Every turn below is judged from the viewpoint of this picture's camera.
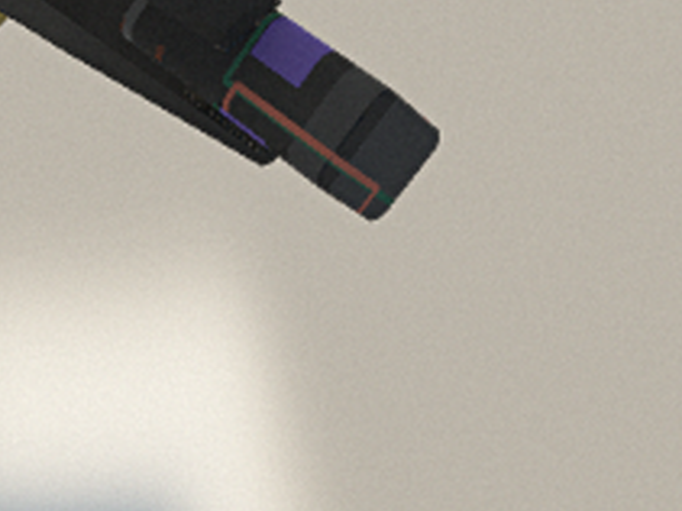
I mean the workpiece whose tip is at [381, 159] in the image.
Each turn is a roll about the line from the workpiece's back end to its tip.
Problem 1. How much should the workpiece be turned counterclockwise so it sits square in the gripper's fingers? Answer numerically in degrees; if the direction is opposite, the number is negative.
-21
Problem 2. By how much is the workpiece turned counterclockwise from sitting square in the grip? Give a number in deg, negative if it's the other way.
21
